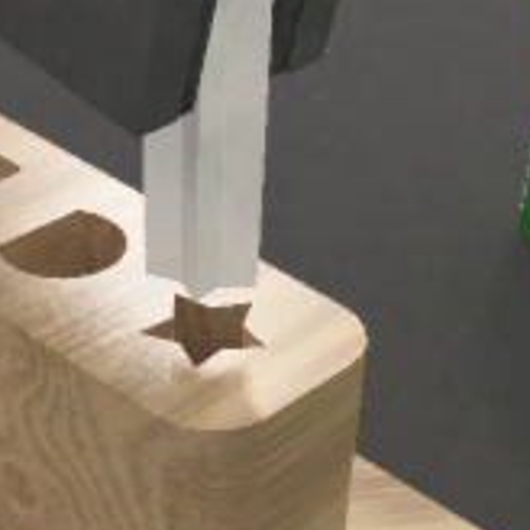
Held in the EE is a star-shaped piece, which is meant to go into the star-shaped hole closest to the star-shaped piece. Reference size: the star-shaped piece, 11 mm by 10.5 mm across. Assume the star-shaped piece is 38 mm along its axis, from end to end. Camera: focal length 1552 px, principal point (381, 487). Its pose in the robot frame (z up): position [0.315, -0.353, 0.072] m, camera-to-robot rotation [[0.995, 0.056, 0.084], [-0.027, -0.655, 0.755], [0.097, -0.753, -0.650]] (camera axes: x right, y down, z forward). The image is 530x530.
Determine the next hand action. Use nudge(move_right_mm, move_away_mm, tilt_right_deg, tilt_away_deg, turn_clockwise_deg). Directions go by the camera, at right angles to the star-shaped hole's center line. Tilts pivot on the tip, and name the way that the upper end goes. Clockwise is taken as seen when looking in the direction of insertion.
nudge(0.4, -0.4, 0, 0, 0)
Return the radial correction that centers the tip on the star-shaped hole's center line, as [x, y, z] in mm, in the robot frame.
[0.4, -0.3, 0.0]
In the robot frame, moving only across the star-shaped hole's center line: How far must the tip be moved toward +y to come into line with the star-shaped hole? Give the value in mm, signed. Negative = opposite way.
-0.3
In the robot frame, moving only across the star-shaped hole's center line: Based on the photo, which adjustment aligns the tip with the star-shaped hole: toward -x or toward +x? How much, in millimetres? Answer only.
+x, 0.4 mm
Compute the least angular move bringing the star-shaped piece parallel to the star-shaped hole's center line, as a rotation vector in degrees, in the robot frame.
[0, 0, 0]
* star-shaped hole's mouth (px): (206, 328)
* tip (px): (203, 270)
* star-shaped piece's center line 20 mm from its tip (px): (208, 83)
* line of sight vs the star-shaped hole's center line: 55 degrees
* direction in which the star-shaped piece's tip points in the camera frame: [-0.10, 0.75, 0.65]
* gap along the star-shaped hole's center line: 6.6 mm
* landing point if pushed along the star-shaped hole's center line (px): (202, 325)
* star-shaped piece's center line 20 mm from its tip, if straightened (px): (208, 83)
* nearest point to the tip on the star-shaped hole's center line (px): (207, 272)
